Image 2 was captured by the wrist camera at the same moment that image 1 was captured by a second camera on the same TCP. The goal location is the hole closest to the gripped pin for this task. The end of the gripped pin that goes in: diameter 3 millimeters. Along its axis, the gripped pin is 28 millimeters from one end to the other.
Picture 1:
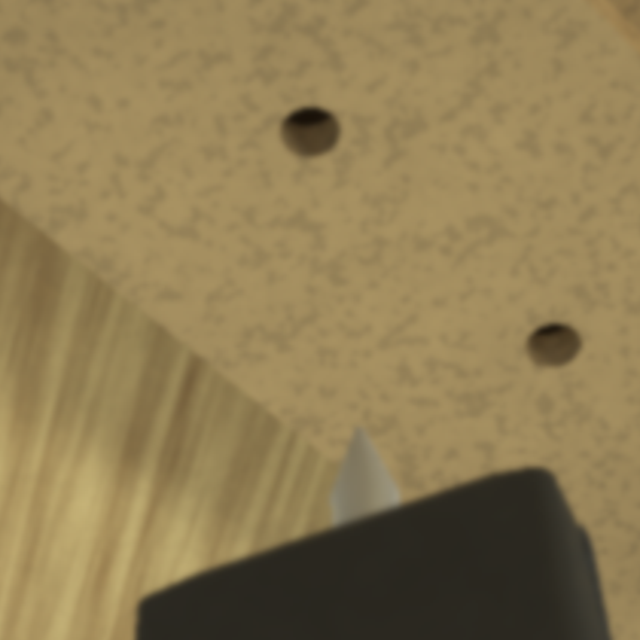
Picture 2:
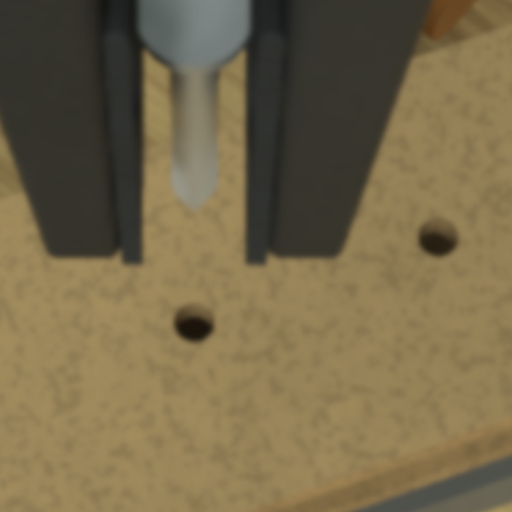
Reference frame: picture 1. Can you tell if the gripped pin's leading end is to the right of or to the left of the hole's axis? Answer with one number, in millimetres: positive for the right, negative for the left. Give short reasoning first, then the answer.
Tip at (358, 429), hole at (310, 131)
Gap along the axis ≈ 25.5 mm
Pushed straight in, it lands at (330, 124)
Its miss has a component of 20.7 px to the right
Scale that way ≈ 18.2 px/mm
Offset = 20.7 / 18.2 = 1.1 mm
So: +1.1
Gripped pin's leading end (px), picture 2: (194, 209)
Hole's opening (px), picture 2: (194, 322)
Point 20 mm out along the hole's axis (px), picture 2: (194, 224)
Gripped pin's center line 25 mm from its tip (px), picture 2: (194, 33)
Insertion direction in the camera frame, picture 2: [0.00, 0.18, 0.98]
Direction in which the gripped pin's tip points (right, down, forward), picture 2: [0.00, 0.18, 0.98]
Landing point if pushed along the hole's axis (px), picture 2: (194, 336)

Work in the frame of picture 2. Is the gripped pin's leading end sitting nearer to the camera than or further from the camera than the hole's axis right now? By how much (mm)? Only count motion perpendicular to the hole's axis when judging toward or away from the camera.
Nearer, 1.2 mm
